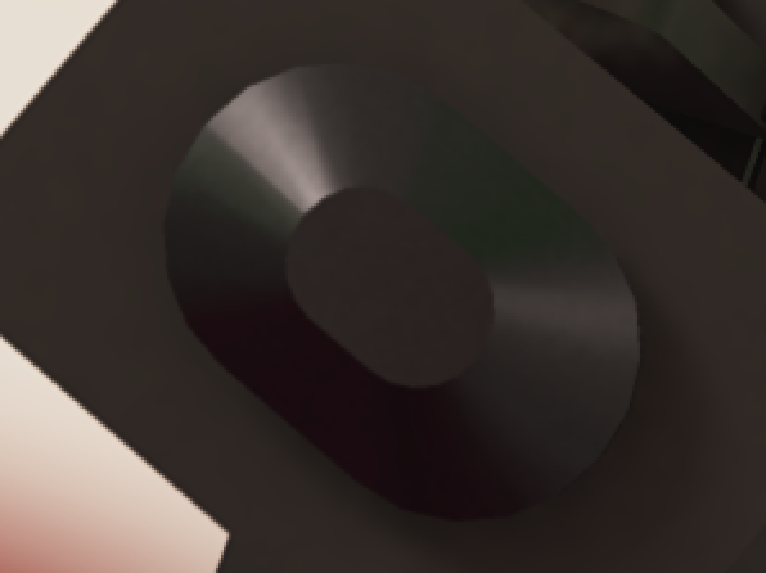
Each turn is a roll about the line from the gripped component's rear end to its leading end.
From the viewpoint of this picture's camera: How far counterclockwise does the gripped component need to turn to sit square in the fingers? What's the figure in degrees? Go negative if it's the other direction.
21

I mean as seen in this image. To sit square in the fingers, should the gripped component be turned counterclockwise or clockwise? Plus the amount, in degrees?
21° counterclockwise

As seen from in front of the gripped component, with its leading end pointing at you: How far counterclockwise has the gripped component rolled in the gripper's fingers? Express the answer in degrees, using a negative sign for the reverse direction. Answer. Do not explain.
-21
